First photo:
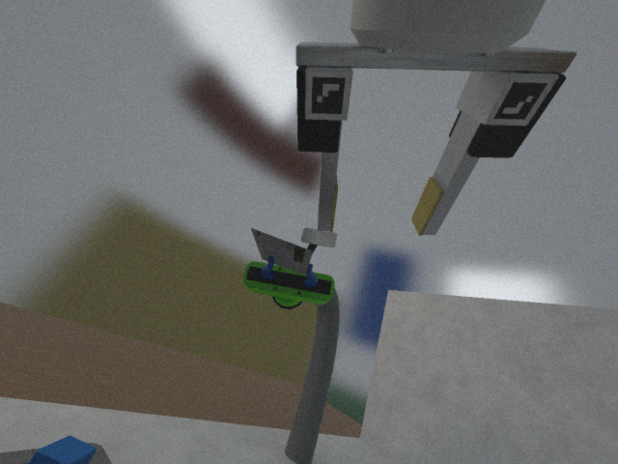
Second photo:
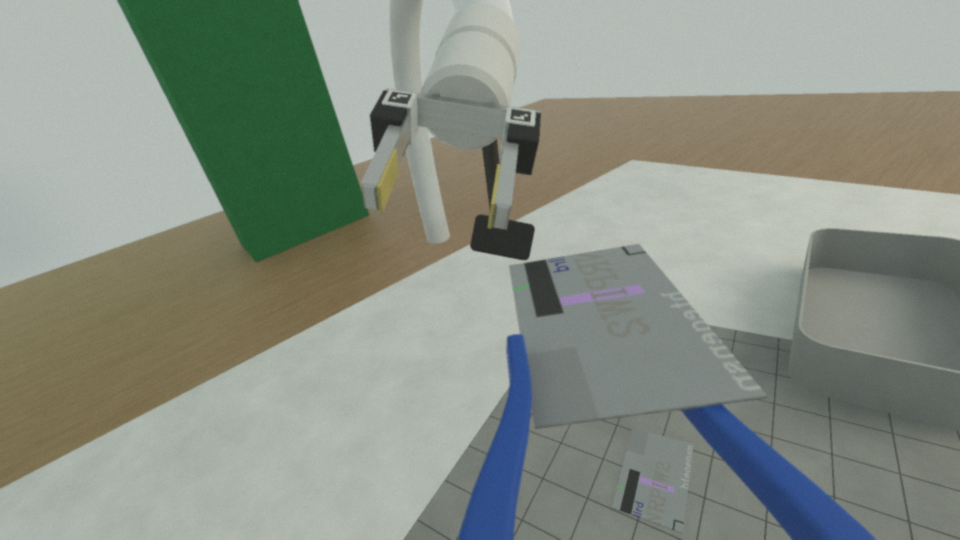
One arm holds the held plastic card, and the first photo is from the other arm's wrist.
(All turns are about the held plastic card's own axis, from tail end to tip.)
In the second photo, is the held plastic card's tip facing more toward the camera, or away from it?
Away
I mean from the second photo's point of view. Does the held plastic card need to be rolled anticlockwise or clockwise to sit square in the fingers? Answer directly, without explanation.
Clockwise
